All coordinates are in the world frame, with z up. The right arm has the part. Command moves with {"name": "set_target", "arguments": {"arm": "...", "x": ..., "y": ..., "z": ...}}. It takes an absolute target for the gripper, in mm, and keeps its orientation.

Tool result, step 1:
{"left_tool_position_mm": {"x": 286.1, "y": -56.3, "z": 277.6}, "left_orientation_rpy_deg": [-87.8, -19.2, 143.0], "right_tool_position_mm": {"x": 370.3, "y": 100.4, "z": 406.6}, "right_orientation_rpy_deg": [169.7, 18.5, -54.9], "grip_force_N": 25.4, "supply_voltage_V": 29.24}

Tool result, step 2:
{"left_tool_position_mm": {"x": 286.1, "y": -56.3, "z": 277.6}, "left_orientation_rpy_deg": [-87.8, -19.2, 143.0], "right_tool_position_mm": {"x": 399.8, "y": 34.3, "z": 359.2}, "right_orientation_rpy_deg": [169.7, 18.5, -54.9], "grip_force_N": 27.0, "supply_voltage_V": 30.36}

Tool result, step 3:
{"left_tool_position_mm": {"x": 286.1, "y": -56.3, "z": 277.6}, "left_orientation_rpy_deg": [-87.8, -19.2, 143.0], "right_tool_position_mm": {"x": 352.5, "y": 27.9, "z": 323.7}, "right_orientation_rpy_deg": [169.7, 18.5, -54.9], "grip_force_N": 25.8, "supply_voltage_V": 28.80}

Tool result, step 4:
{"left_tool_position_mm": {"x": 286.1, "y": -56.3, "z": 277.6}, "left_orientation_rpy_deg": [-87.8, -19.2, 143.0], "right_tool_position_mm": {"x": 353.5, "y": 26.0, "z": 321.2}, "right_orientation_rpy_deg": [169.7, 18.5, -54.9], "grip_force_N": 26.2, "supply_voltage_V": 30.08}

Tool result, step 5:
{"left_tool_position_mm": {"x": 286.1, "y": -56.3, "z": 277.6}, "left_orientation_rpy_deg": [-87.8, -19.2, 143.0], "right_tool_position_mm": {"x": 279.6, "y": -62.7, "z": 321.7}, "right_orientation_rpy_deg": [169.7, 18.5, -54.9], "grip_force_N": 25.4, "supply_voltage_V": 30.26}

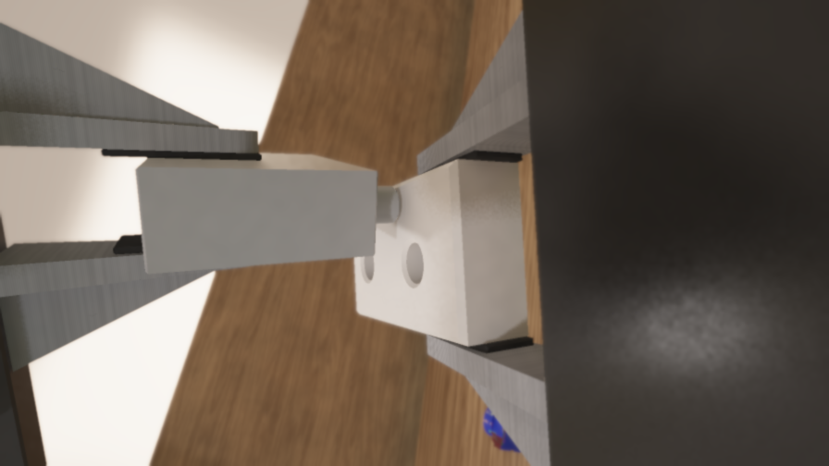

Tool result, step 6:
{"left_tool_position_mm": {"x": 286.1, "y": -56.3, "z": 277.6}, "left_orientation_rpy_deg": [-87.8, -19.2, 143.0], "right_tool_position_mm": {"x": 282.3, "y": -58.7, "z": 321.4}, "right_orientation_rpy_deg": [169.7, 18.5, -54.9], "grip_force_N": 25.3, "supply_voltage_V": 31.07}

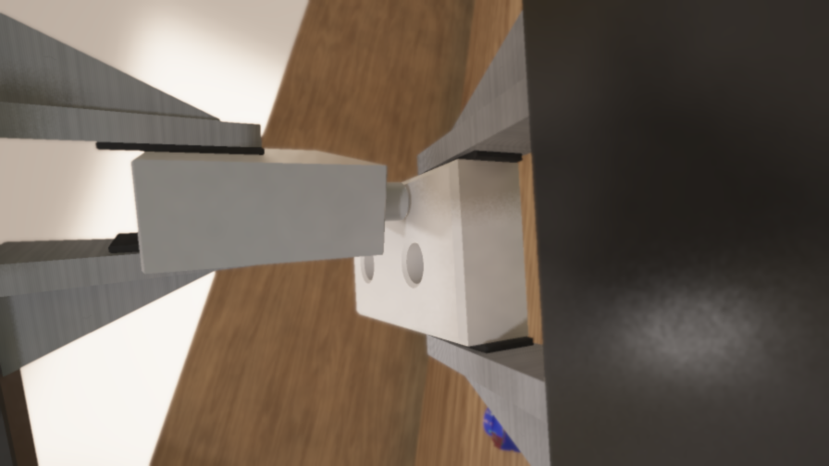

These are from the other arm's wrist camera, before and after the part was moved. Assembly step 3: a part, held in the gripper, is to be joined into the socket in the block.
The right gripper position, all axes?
{"x": 282.3, "y": -58.7, "z": 321.4}
